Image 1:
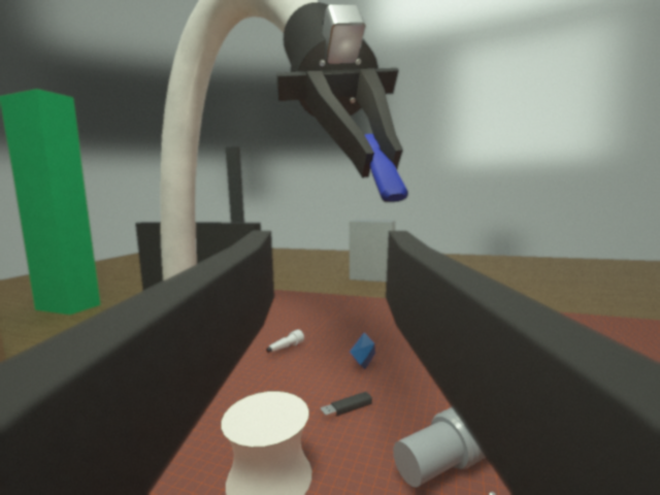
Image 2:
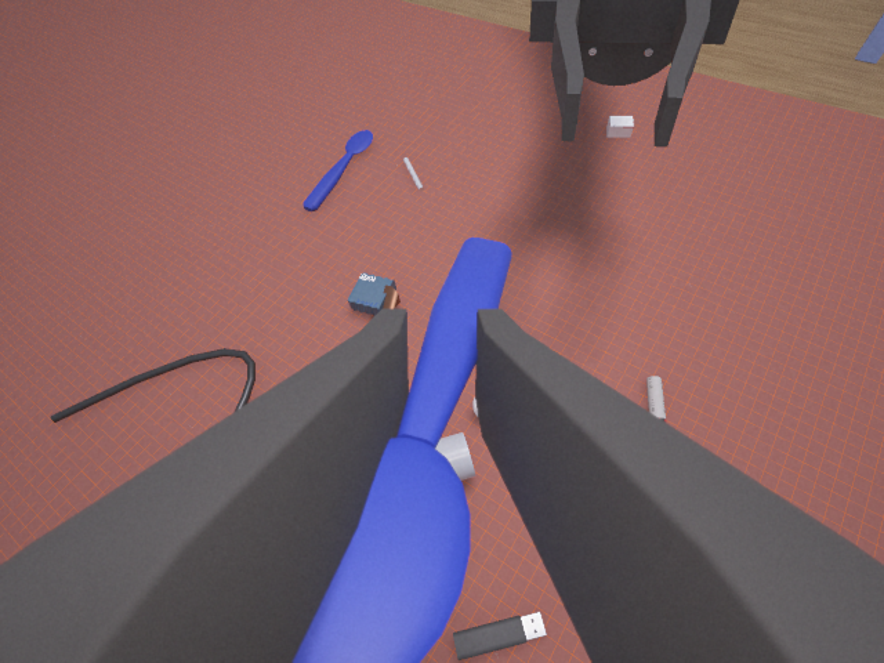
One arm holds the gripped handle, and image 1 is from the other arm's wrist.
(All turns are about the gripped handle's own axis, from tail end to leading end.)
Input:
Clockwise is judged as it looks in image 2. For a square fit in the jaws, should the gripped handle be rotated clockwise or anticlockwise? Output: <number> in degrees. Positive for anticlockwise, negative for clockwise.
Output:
+7
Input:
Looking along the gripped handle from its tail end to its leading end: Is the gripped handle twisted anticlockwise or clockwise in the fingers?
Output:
Clockwise
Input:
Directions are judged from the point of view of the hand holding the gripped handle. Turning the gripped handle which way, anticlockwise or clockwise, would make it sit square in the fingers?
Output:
Anticlockwise
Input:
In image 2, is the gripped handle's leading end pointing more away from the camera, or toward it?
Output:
Away
